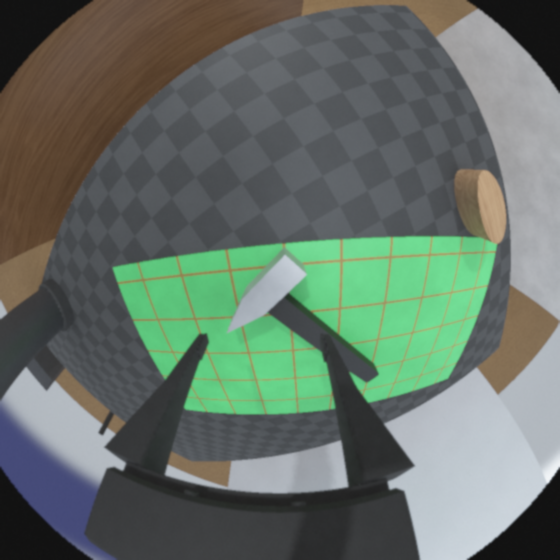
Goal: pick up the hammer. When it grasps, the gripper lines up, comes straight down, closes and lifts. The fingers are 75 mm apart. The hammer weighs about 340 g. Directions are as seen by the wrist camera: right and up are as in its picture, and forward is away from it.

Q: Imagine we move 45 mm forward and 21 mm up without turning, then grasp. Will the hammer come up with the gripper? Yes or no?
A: Yes

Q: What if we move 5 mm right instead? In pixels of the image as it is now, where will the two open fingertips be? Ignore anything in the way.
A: (214, 337) and (326, 337)

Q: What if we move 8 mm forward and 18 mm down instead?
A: (213, 357) and (316, 358)

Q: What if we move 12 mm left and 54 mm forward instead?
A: (215, 321) and (296, 322)
